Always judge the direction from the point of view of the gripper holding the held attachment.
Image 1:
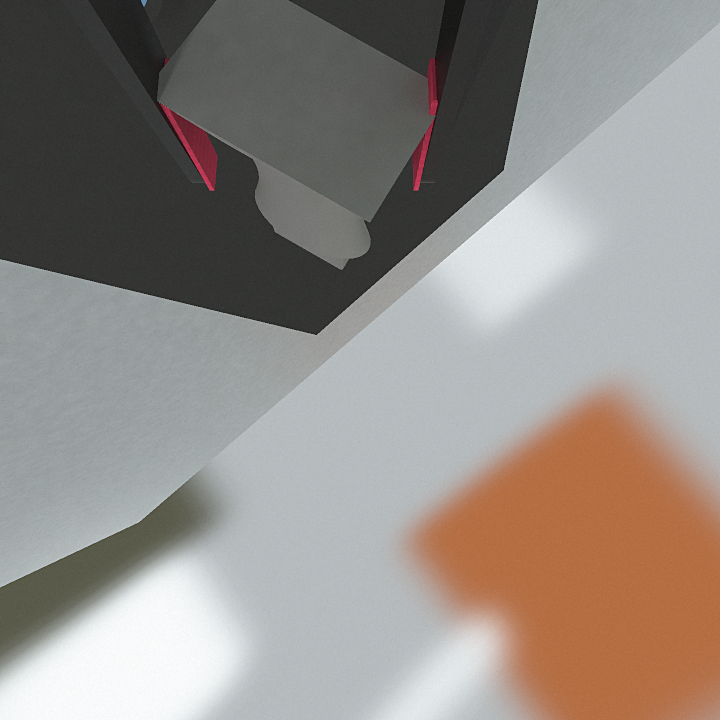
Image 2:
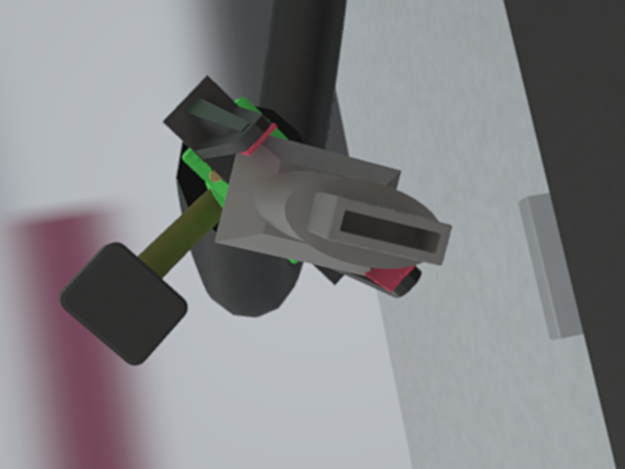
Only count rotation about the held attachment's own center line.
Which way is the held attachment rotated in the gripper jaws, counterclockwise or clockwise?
Clockwise
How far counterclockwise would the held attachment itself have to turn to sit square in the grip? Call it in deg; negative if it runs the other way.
+29.8
